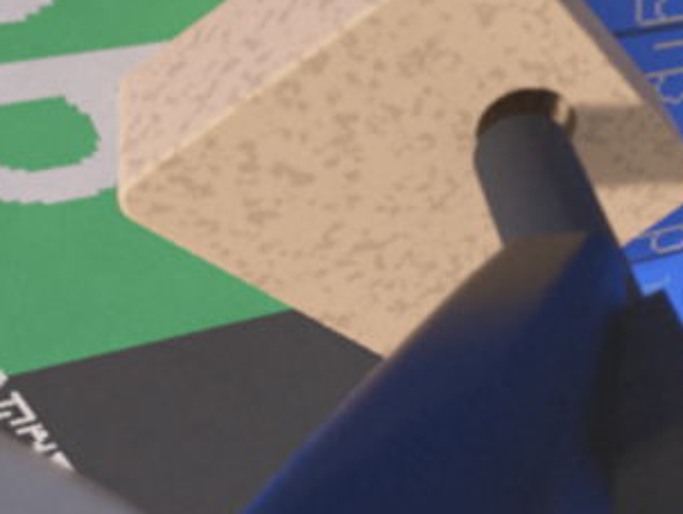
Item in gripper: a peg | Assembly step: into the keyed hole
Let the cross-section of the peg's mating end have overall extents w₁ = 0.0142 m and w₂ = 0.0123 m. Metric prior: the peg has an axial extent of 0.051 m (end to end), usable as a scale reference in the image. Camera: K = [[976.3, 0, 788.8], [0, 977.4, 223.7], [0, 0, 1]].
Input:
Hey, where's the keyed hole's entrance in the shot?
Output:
(527, 128)
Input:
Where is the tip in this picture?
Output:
(522, 153)
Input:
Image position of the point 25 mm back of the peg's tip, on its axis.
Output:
(581, 295)
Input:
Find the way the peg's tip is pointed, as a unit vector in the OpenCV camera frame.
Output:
[-0.43, -0.66, 0.62]
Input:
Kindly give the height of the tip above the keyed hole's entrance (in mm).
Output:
1.6
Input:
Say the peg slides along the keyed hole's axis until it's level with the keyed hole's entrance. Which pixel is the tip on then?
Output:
(519, 146)
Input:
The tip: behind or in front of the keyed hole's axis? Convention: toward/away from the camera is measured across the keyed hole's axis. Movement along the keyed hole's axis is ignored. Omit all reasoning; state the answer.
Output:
Behind
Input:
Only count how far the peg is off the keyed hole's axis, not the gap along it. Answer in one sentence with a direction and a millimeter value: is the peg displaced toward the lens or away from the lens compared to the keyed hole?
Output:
It is displaced 2.2 mm away from the lens.
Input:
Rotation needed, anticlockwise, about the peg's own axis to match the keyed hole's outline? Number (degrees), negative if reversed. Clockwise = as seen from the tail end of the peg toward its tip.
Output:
+12
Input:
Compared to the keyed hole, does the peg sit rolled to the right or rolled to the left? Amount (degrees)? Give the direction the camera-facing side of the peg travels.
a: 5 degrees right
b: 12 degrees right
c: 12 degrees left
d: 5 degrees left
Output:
b
